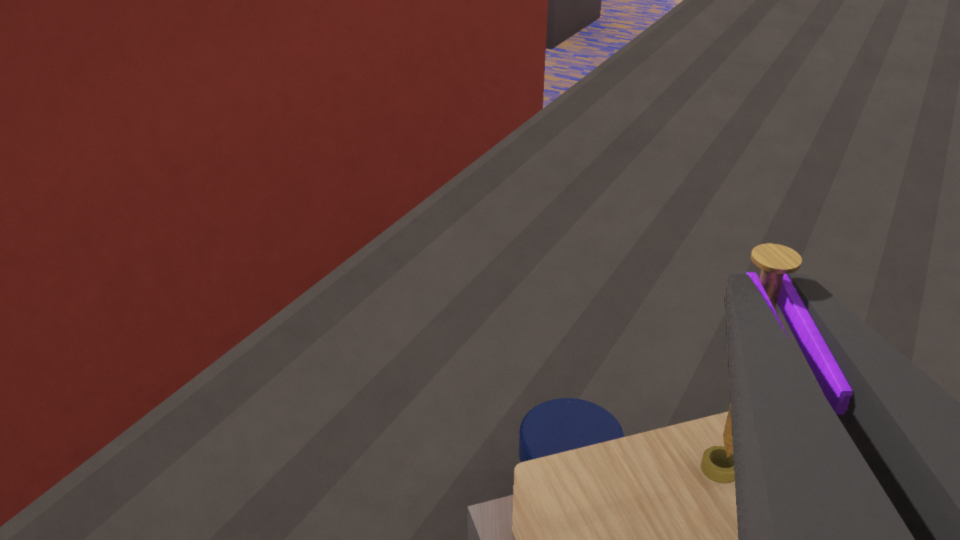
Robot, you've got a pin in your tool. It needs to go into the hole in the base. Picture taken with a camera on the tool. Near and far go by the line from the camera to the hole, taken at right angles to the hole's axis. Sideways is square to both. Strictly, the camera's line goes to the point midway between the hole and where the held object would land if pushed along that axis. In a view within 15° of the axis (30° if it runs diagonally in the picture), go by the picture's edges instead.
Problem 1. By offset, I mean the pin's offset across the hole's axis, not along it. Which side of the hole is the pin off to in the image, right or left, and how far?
Right, 0.9 mm

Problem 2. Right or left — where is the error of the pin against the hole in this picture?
Right

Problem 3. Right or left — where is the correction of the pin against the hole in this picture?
Left

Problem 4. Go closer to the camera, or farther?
Farther.

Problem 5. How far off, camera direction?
3.5 mm too close to the camera.
